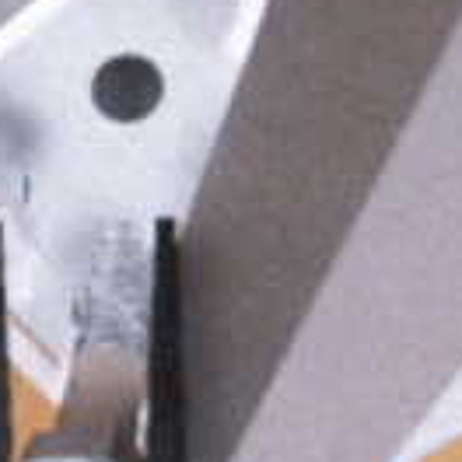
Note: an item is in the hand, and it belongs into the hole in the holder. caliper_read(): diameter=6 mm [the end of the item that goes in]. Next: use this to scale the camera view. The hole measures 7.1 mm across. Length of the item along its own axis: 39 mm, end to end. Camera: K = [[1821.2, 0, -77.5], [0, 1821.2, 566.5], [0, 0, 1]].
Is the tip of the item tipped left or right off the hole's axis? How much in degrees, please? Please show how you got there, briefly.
Tip at [135, 250]
30 mm back along its center line: [92, 450]
If it were straight, that would be at [145, 460]
The difference has a component of 52.9 px left
At about 14.68 px/mm, that's 52.9 / 14.68 = 3.6 mm
Its rear end leans asin(3.6 / 30) = 7° that way, so its tip points right
Final answer: 7° right
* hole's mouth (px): [127, 88]
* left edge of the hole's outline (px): [90, 91]
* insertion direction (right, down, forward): [0.07, -0.62, 0.78]
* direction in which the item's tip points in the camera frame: [0.19, -0.59, 0.78]
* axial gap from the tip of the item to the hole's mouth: 31.3 mm
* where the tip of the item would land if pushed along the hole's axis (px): [127, 92]
